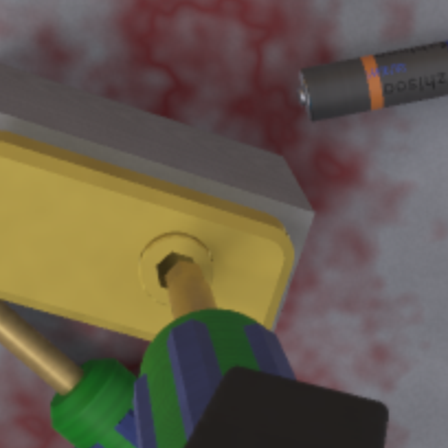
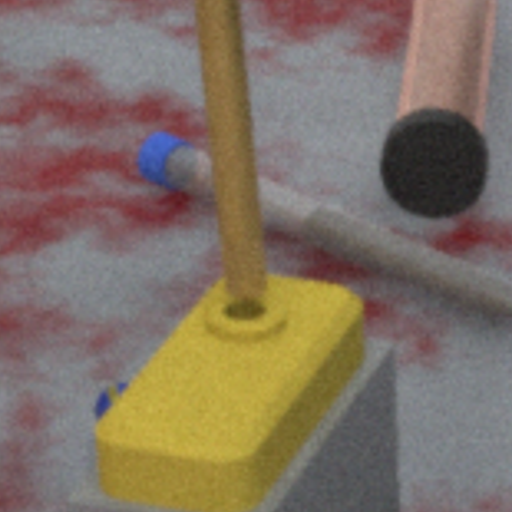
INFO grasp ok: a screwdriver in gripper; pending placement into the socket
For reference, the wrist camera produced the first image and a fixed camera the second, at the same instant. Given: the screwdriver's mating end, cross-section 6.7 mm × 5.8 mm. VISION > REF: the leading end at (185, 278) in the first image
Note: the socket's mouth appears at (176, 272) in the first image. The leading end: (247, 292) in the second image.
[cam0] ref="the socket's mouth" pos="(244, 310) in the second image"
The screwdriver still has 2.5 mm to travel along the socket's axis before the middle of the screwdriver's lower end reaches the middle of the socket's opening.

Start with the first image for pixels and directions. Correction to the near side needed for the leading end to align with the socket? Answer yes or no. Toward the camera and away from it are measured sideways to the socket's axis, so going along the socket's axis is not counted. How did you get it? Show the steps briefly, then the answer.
The first image: leading end at (185, 278), socket at (176, 272)
The second image: leading end at (247, 292), socket at (244, 310)
Let g be the gap along the axis, d the offset away from the first image's camera, and s the offset to the right in the first image
s ≈ 1.2 mm
In the first image it looks 1.3 mm out along the axis: 0.27 g + 0.96 d - 0.01 s = 1.3
In the second image it looks 2.8 mm out along the axis: 0.88 g + 0.04 d + 0.47 s = 2.8
Solving: g = 2.5 mm, d = 0.7 mm
Answer: Yes
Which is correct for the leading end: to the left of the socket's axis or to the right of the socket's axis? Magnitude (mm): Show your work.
Leading end at (185, 278), socket at (176, 272)
Gap along the axis ≈ 2.5 mm
Pushed straight in, it lands at (184, 274)
Its miss has a component of 7.3 px right
Scale that way ≈ 6.2 px/mm
Offset = 7.3 / 6.2 = 1.2 mm
Answer: Right, 1.2 mm
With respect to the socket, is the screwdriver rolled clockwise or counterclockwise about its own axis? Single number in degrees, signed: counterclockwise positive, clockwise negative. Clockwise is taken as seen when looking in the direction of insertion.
6
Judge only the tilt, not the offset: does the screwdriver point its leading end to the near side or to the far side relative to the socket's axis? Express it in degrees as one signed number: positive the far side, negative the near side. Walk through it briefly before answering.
If it were straight, the screwdriver would be seen about 16° from end-on
It's seen about 14° from end-on
Its rear end leans 16 - 14 = 2° to the near side, so its leading end points to the far side
Answer: 2
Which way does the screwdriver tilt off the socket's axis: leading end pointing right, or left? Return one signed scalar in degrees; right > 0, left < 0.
-1
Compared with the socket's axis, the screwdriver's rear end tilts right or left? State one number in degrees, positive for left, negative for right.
-1
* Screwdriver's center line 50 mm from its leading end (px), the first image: (210, 366)
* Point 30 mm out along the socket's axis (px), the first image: (186, 328)
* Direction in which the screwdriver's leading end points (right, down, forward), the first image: [-0.23, -0.33, 0.92]
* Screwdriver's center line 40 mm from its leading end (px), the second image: (221, 46)
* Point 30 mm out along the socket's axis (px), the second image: (234, 130)
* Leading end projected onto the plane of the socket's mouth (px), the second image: (248, 306)
